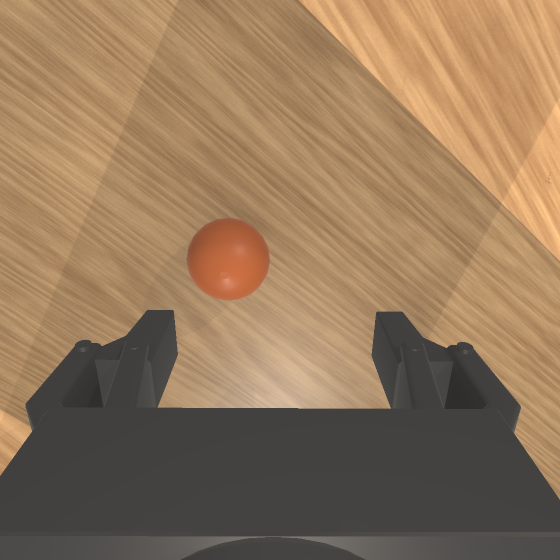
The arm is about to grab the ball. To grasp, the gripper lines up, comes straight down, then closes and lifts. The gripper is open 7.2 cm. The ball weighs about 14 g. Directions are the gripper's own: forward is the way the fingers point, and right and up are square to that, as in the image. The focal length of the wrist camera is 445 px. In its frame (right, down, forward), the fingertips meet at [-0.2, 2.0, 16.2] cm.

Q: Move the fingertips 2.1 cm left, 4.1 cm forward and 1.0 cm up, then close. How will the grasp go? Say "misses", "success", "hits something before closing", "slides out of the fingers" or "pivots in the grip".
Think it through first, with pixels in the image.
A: Open fingertips: [144, 266] and [309, 267]
Their height above the table: 1.7 cm
Way in: clear.
The fingers overlap it by 1.9 cm from their tips.
Width at the pads: 3.5 cm
Once gripped, the pads press on it head-on.
Weight: about 14 g
Center of mass: [228, 259], 0.4 cm horizontally from the middle of where it's gripped
The pads can hold that.
Answer: success

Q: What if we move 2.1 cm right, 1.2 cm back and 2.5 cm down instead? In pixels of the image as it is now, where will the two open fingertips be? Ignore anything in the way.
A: [232, 411] and [431, 411]

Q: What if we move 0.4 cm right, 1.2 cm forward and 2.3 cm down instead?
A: [196, 369] and [371, 370]
